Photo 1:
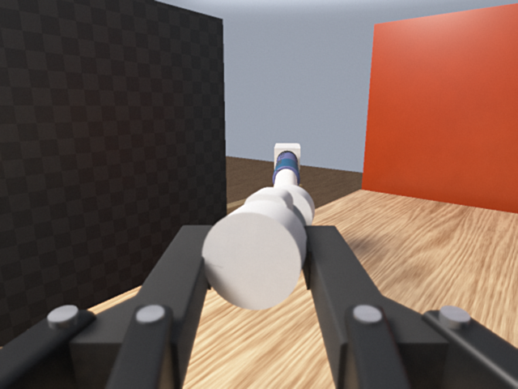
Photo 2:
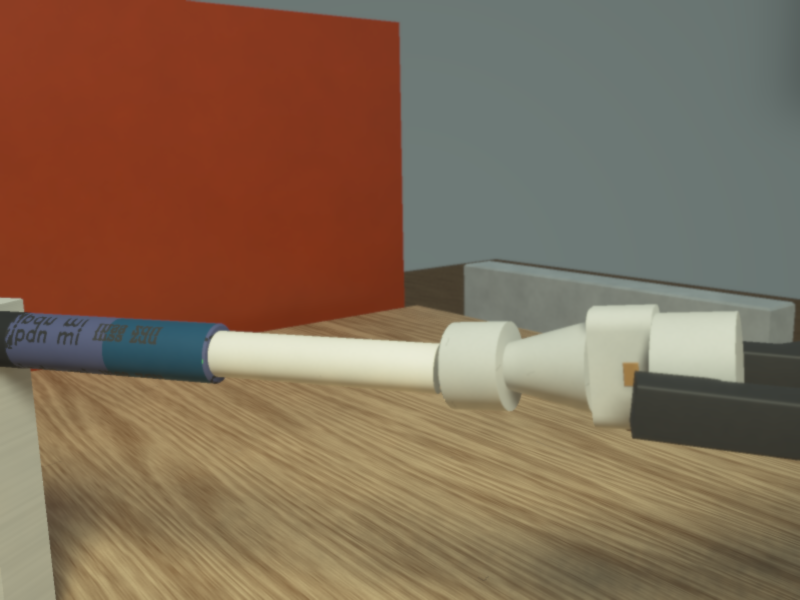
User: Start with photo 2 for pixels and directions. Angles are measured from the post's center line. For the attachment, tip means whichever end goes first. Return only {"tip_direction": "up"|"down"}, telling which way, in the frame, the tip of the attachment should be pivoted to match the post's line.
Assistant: {"tip_direction": "up"}
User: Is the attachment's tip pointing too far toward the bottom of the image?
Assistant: Yes
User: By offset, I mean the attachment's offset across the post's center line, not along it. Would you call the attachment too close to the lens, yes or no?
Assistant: No
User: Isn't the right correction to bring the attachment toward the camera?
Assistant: Yes
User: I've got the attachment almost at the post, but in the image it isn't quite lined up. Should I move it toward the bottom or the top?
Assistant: bottom
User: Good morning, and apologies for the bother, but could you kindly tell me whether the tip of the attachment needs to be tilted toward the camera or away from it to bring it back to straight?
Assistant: Toward
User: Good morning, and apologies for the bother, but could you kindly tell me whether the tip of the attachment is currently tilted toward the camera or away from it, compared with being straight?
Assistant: Away
